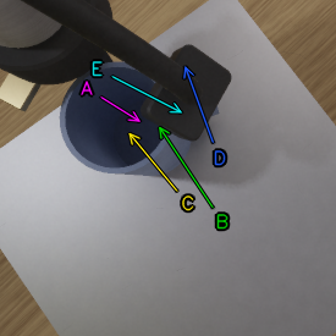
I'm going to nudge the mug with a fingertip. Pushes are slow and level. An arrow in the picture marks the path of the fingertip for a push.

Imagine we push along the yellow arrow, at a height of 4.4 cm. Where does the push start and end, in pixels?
From (176, 190) to (129, 133)

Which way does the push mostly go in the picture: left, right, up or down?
up

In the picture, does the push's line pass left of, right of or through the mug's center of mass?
Left of it

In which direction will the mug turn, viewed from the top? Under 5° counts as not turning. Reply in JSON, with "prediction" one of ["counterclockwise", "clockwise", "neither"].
{"prediction": "clockwise"}
